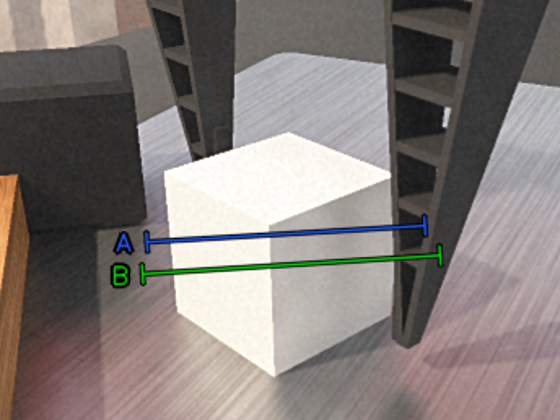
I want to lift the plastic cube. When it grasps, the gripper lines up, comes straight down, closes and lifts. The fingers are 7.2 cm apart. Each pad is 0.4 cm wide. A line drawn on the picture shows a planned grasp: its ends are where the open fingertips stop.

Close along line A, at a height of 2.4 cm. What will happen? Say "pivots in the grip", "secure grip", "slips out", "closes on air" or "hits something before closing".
secure grip
